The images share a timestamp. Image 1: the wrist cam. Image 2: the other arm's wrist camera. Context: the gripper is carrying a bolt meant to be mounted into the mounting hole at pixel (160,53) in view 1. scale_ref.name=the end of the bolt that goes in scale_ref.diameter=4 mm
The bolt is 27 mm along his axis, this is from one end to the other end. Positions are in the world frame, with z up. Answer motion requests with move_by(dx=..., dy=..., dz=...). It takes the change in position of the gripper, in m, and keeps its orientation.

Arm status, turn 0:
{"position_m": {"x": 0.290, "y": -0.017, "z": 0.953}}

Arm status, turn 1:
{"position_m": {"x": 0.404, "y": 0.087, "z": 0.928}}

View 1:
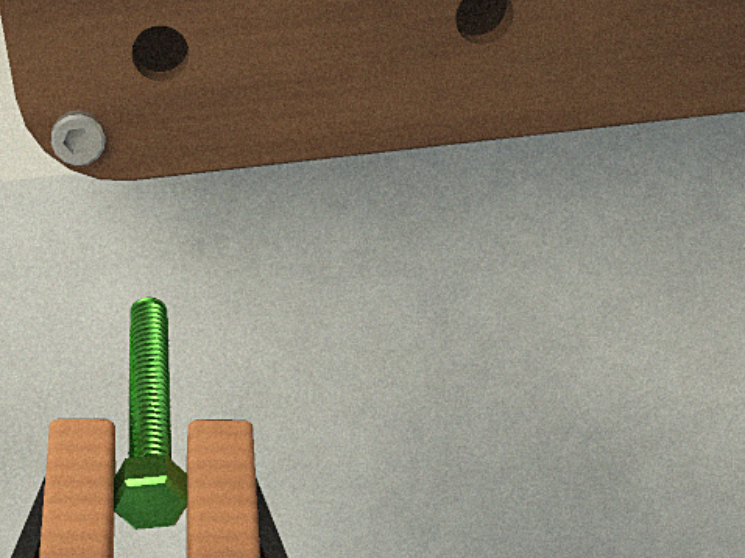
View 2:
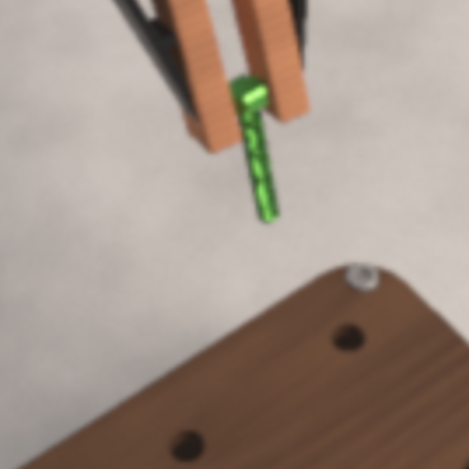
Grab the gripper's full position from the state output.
{"x": 0.404, "y": 0.087, "z": 0.928}
